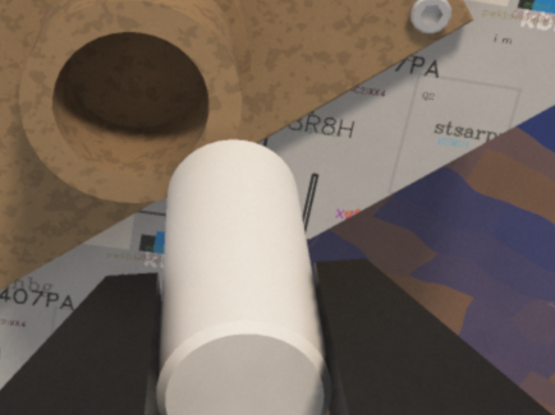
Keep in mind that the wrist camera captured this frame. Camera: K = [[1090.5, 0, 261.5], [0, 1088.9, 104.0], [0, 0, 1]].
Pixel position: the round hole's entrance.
(131,105)
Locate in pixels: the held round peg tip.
(232,195)
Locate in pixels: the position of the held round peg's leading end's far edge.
(229,245)
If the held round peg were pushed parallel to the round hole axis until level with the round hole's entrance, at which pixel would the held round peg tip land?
(232,195)
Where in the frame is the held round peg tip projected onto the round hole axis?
(131,105)
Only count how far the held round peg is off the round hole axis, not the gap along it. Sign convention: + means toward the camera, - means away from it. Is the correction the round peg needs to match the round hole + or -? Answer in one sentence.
The correction is +.
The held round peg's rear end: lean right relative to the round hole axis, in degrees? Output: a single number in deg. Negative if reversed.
0
